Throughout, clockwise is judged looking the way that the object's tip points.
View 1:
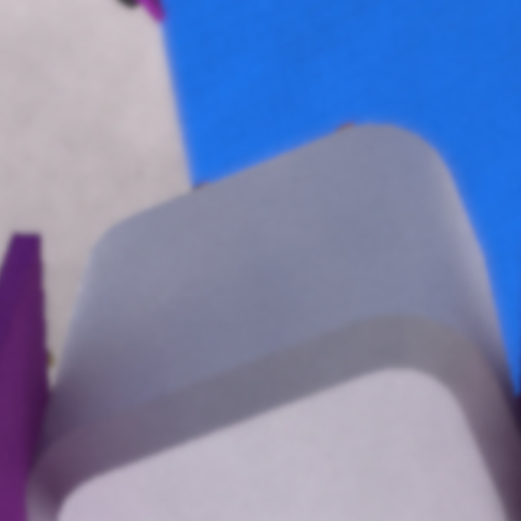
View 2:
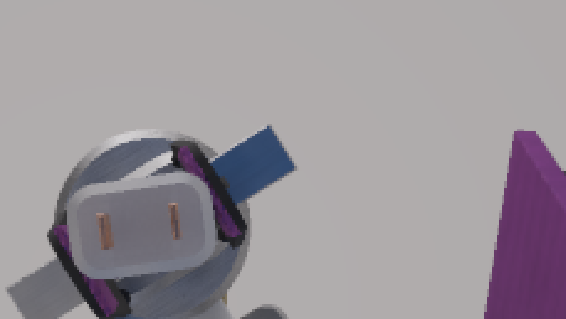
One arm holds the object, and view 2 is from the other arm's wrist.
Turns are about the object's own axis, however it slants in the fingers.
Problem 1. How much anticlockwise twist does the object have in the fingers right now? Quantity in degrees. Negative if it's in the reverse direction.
24

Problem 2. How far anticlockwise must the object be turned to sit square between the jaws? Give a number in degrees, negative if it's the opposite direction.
-24
